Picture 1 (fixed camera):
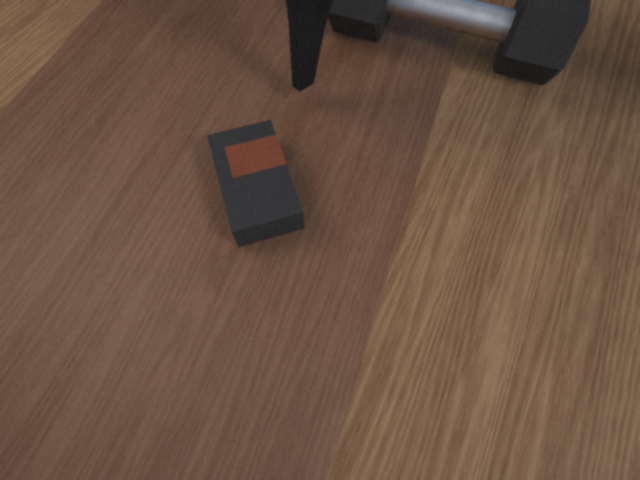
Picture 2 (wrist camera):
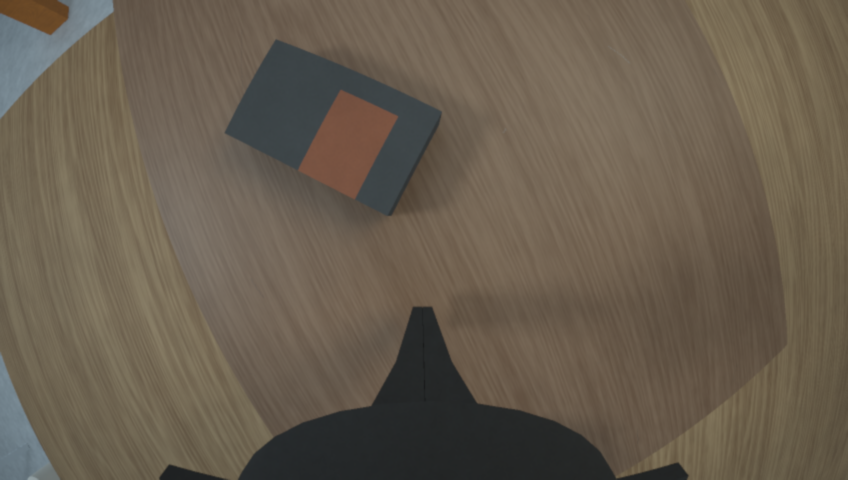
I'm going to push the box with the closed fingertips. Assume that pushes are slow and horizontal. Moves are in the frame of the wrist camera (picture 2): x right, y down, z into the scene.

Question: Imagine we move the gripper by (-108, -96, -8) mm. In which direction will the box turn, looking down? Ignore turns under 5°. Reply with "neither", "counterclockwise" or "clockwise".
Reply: neither

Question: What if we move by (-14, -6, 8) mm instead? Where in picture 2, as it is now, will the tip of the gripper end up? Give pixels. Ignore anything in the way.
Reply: (390, 306)

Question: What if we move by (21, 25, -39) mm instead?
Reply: (481, 414)

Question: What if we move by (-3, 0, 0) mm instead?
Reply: (414, 322)

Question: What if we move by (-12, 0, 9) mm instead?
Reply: (395, 318)

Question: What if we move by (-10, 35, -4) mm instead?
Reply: (400, 399)

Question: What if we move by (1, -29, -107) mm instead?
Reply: (429, 283)
